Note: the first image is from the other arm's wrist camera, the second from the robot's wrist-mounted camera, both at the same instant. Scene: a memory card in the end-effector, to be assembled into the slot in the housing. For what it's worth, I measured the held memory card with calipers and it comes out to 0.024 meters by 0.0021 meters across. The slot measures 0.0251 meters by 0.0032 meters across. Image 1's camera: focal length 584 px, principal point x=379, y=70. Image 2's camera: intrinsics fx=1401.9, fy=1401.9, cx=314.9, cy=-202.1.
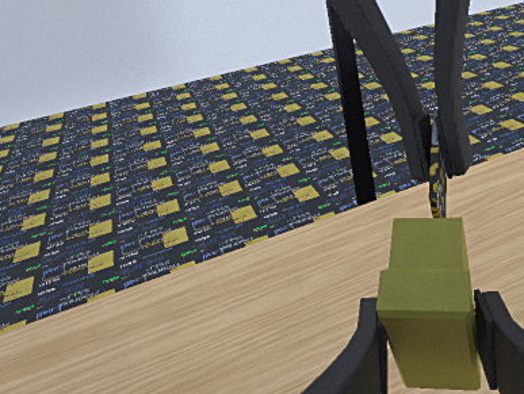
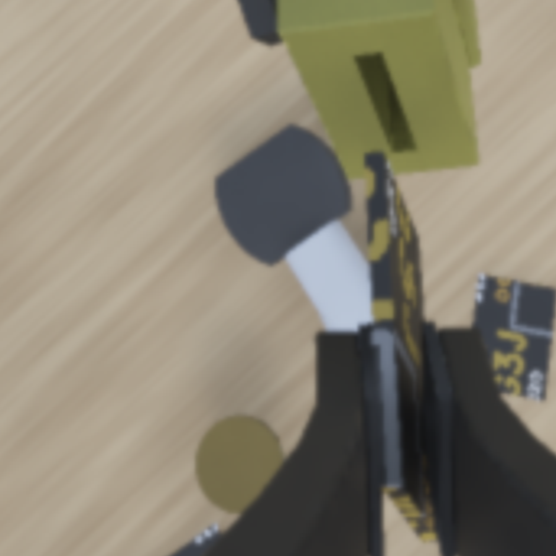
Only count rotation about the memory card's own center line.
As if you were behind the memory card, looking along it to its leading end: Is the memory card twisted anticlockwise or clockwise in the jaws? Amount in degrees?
Anticlockwise, 11 degrees
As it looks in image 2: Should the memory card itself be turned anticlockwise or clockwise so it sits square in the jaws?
Clockwise
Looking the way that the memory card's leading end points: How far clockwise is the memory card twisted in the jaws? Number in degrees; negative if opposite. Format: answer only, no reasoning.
-11
